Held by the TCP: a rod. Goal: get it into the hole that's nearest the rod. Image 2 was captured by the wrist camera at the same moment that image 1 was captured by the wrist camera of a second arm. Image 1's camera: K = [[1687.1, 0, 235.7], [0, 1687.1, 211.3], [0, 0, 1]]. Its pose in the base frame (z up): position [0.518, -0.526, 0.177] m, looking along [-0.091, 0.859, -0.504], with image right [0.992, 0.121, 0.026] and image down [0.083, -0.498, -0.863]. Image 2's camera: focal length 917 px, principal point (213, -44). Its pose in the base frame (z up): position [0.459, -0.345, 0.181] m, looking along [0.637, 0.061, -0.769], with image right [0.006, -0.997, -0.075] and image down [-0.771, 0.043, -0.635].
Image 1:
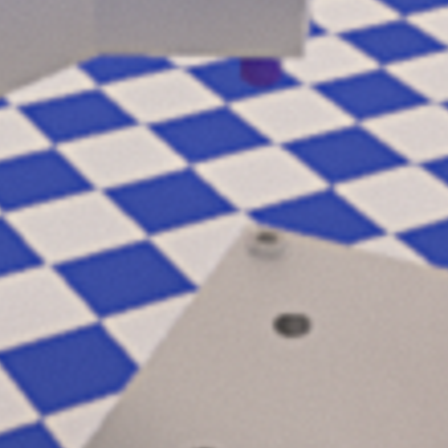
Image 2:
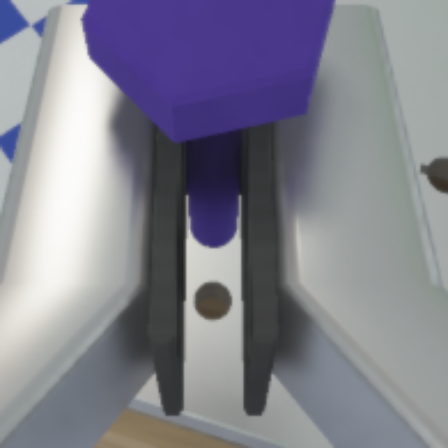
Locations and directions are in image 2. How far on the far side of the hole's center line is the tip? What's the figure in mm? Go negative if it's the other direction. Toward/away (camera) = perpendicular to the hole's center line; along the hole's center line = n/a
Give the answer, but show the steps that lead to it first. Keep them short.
Image 2: tip at (213, 226), hole at (212, 300)
Image 1: tip at (261, 79), hole at (292, 325)
Let g be the gap along the axis, d the offset away from image 2's camera, and s the offset to the right in image 2
s ≈ 0.1 mm
In image 2 it looks 7.5 mm out along the axis: 0.3 g + 0.95 d = 7.5
In image 1 it looks 30.5 mm out along the axis: 0.78 g - 0.05 d - 0.62 s = 30.5
Solving: g = 38.9 mm, d = -4.4 mm
=> -4.4
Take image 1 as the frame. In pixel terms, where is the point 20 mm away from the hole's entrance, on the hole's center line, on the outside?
(294, 204)
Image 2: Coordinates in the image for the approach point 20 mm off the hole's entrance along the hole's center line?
(212, 249)
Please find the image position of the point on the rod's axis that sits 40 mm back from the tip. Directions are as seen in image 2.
(213, 17)
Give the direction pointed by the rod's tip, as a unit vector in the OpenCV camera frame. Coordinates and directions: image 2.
[0.00, 0.62, 0.78]
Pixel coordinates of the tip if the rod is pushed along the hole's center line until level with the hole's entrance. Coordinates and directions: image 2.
(213, 332)
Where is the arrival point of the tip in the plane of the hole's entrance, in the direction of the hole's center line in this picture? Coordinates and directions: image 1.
(260, 323)
